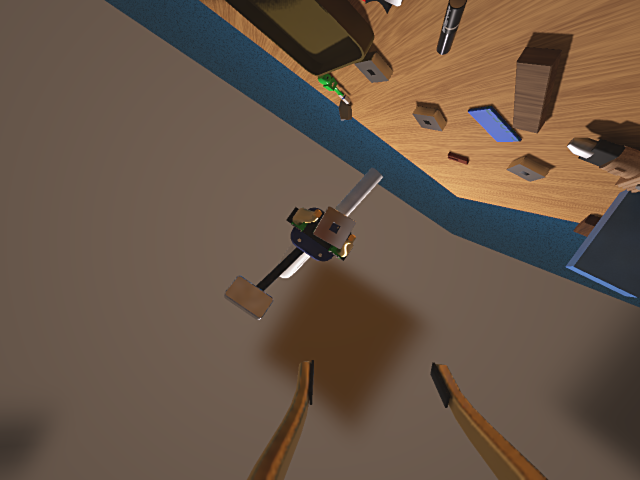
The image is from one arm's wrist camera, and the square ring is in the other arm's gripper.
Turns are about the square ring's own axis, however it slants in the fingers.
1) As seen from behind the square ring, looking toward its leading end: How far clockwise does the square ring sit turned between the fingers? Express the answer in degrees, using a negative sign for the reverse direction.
6.0
